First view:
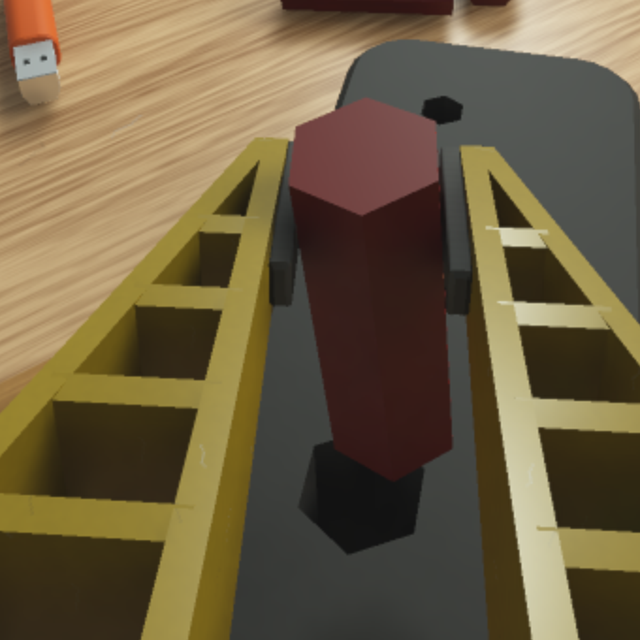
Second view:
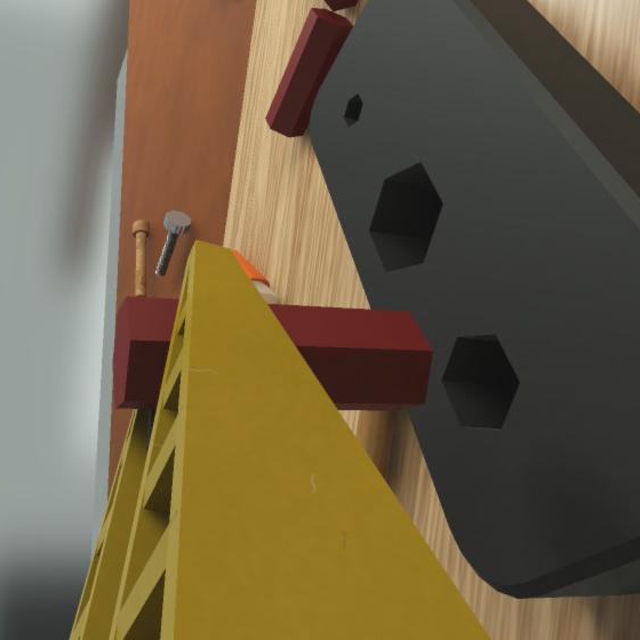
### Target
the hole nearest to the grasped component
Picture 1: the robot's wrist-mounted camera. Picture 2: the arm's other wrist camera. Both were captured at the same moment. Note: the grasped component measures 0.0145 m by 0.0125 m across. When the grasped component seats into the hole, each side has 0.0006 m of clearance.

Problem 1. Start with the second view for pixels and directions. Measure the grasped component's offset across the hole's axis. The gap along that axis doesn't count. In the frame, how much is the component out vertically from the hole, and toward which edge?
1.8 mm, toward the top edge
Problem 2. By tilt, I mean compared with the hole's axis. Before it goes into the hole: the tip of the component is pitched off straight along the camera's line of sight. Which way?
Toward the lens
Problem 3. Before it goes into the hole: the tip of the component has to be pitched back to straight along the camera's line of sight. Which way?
Away from the lens
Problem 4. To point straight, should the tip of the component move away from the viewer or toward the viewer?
away
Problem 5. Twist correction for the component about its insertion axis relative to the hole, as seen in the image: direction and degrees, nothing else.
clockwise 10°
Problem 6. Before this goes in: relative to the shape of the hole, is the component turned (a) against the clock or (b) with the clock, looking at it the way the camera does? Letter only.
a
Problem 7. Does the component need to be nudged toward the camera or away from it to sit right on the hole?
Away from it
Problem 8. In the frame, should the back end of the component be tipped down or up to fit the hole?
up
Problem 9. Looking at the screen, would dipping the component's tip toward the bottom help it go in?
Yes
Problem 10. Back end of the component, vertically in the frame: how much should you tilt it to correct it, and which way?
3°, up
